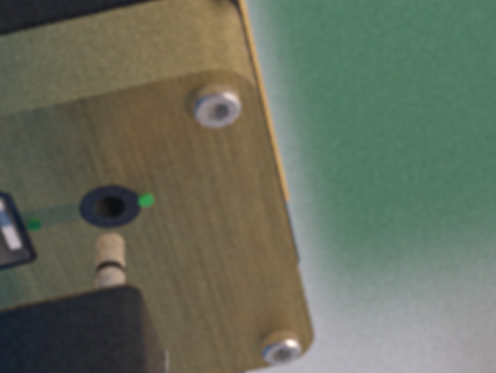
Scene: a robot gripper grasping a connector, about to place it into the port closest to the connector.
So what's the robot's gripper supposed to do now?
It's lined up and straight, so slide it straight in.
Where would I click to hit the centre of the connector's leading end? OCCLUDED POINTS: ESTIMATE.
(109, 239)
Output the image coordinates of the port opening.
(110, 206)
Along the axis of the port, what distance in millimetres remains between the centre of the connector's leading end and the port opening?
4.9 mm
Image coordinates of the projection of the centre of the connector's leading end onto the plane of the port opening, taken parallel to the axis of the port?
(108, 206)
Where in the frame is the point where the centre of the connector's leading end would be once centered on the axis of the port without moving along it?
(111, 239)
